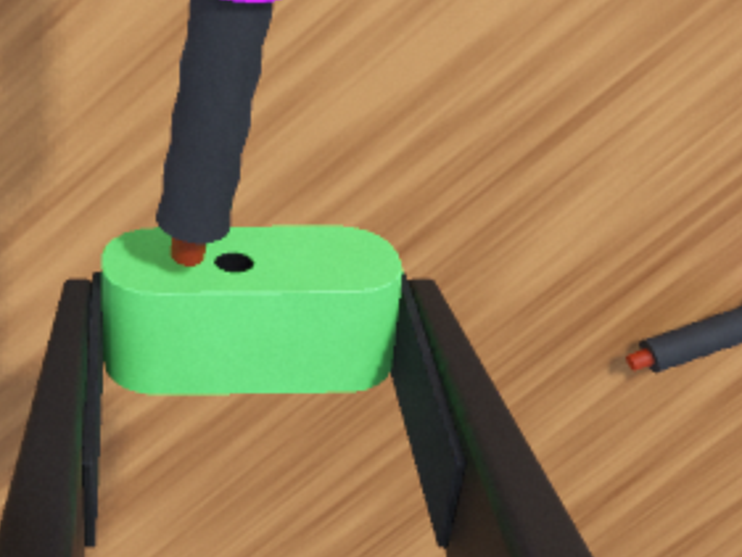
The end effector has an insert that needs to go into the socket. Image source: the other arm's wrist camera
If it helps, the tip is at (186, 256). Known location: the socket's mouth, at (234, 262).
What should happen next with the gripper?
Tilt the insert's back end 8 deg left and 5 deg away from the camera, pivoting on its tip. Move the insert 6.3 mm right and 4.2 mm away from the camera. Then guide it straight in.
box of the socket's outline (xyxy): [215, 252, 253, 272]
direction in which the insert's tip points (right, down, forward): [-0.12, 0.87, 0.48]
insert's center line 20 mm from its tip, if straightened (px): (189, 116)
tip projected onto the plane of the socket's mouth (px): (186, 277)
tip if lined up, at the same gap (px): (235, 241)
